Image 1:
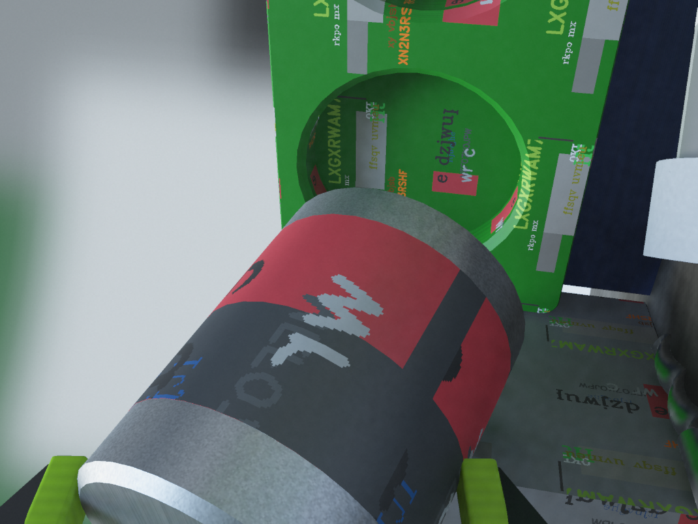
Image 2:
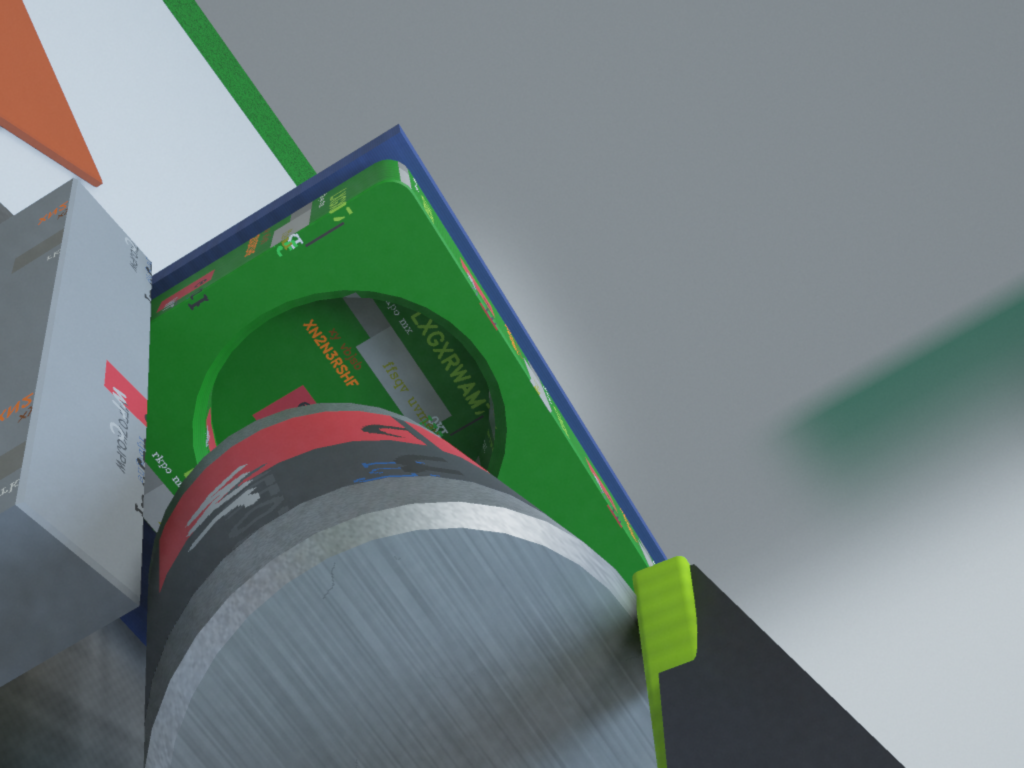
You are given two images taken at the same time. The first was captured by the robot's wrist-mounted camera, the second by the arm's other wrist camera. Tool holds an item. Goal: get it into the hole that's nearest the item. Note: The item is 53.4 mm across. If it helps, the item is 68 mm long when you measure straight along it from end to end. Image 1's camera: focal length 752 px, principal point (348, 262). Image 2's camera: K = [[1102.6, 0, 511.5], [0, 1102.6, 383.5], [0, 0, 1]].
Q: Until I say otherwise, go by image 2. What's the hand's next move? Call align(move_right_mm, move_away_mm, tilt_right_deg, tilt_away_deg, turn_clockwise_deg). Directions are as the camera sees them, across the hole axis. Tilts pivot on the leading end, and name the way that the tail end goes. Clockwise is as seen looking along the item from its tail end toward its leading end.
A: align(3.3, -2.4, -9, 16, 0)
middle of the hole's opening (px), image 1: (410, 179)
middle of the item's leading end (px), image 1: (402, 287)
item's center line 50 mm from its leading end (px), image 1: (275, 487)
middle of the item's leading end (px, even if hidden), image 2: (329, 571)
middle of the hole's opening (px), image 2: (352, 438)
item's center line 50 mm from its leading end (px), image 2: (395, 701)
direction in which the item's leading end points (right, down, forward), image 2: [-0.30, -0.13, 0.94]
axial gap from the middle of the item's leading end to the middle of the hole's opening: 42.4 mm
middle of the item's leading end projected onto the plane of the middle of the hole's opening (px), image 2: (335, 449)
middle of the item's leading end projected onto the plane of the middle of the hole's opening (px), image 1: (426, 180)
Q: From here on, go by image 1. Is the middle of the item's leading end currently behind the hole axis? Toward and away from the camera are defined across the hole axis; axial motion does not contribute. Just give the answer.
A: no
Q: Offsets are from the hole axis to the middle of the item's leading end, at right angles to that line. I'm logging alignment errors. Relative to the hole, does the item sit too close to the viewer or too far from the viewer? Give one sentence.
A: It sits too close to the viewer.
